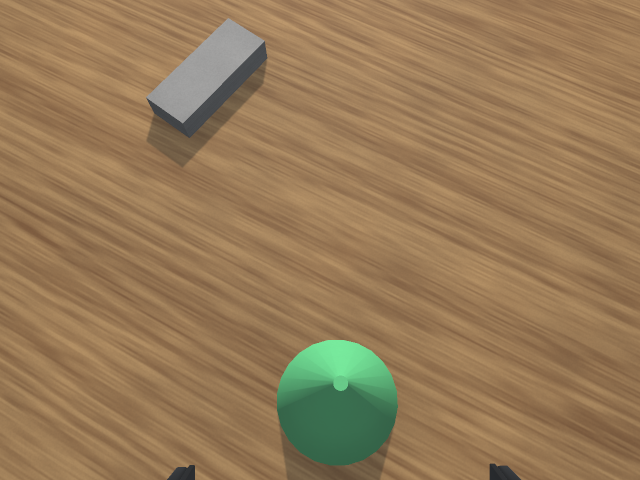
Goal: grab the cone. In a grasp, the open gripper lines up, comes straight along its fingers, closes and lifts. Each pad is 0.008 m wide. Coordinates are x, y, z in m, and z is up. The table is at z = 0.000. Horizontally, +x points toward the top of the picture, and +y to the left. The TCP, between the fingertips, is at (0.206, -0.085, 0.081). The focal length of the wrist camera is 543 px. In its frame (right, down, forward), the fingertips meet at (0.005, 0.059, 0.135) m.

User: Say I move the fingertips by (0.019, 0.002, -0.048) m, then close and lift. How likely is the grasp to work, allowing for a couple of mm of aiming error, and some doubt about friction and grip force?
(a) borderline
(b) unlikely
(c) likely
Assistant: c

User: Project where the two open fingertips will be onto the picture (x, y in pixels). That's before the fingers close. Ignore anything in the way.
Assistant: (226, 411) and (439, 410)

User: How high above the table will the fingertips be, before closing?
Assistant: 0.033 m
